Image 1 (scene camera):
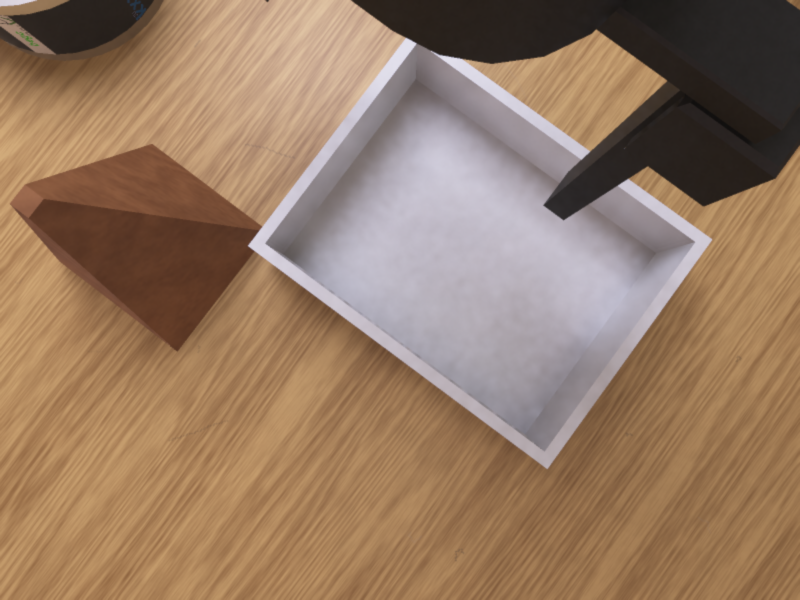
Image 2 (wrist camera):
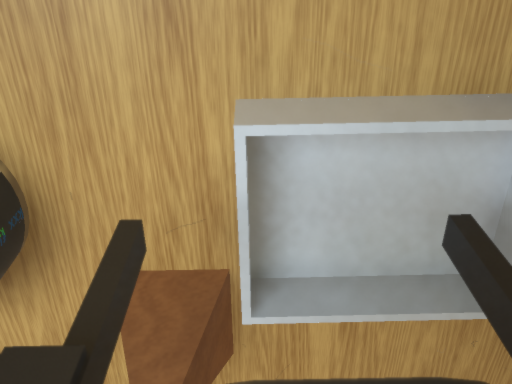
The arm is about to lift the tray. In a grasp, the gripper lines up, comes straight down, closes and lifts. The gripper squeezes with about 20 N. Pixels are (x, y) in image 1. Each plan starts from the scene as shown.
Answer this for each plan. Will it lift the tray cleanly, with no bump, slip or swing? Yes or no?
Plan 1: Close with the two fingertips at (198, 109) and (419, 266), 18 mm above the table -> Yes
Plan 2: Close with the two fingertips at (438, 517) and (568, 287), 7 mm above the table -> Yes
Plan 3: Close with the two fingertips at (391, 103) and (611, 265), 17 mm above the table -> No
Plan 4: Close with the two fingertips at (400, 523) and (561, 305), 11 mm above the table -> Yes
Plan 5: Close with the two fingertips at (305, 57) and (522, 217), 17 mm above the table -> Yes
